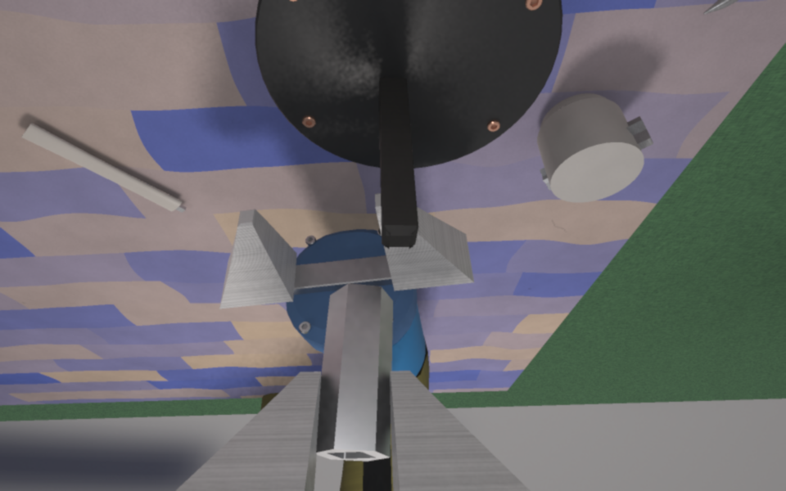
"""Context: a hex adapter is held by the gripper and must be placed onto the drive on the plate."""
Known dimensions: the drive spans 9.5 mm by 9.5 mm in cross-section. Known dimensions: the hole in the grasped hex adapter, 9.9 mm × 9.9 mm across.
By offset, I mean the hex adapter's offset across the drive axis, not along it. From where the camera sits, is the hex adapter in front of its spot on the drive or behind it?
behind
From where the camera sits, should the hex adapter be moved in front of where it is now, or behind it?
in front
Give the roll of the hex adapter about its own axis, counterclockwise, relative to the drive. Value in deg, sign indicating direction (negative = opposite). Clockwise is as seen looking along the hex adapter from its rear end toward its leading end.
24
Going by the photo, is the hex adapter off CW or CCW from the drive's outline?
It's off 24° CCW.
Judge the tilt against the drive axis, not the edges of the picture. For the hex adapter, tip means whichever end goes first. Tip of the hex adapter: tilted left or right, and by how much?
Right by 3°
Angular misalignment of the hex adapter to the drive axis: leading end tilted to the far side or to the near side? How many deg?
0°
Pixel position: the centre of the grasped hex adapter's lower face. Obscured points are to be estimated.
(361, 297)
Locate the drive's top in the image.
(400, 241)
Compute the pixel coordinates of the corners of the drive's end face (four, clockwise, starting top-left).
(386, 233), (415, 233), (412, 249), (385, 249)
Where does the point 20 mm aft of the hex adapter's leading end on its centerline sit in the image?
(357, 359)
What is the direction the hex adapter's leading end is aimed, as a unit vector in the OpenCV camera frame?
[0.02, -0.83, 0.56]
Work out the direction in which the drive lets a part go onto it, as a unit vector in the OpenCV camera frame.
[-0.03, -0.83, 0.55]
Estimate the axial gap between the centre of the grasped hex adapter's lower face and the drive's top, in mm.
3.2 mm
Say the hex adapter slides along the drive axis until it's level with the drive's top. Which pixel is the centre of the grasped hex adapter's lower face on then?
(361, 288)
